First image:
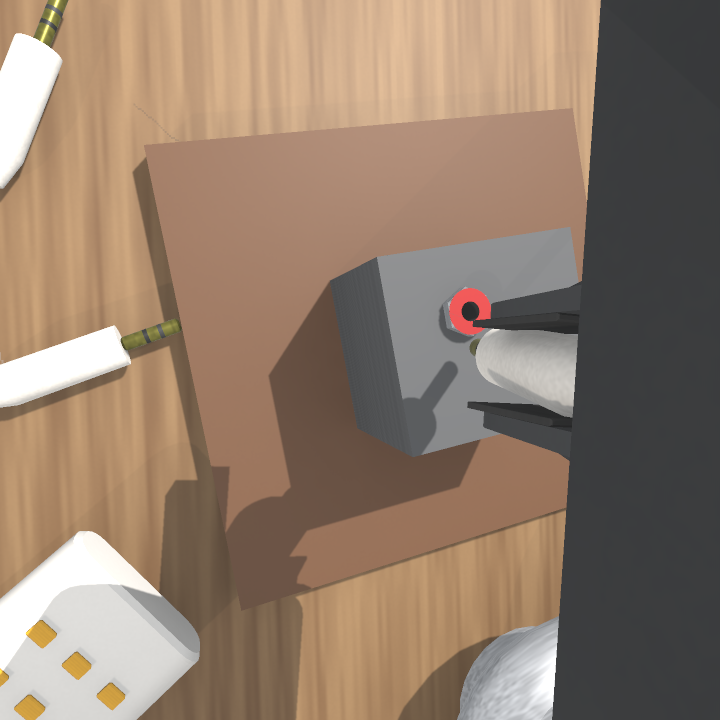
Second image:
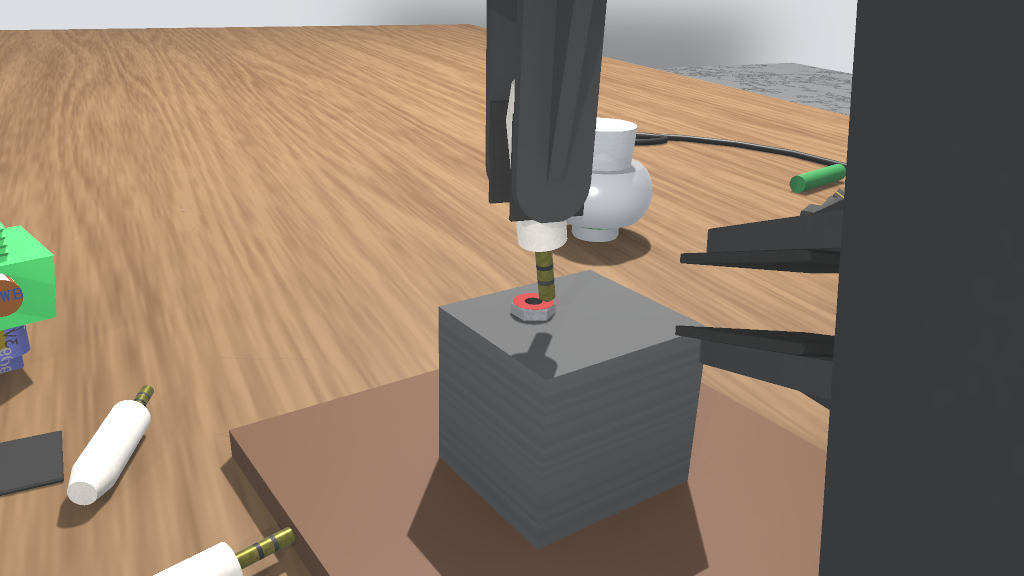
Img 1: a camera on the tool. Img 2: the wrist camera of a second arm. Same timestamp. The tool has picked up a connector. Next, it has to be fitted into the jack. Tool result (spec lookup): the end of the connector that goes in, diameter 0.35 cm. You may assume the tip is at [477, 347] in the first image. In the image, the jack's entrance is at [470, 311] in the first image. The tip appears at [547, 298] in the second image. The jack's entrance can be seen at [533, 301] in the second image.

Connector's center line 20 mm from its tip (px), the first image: [519, 360]
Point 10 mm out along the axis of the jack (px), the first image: [497, 307]
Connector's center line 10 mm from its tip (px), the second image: [543, 257]
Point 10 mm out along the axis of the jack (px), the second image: [535, 258]
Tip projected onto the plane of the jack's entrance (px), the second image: [546, 314]
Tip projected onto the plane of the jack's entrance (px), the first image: [468, 347]
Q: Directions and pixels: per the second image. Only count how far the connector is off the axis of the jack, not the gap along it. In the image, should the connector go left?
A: Yes
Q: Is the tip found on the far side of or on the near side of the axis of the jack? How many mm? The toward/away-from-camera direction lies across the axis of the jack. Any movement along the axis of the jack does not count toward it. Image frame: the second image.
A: 6.4 mm to the near side
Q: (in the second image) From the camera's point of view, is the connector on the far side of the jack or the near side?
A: The near side
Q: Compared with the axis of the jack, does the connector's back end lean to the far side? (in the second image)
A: No
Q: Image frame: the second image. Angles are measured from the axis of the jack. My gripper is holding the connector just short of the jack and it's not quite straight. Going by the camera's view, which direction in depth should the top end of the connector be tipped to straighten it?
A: Away from the camera
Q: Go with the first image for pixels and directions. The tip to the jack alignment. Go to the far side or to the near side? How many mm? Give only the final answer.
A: 0.8 mm to the far side
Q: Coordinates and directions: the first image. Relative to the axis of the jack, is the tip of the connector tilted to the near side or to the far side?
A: Far side
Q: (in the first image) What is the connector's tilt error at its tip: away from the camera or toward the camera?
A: The tip is off by 10.4° away from the camera.
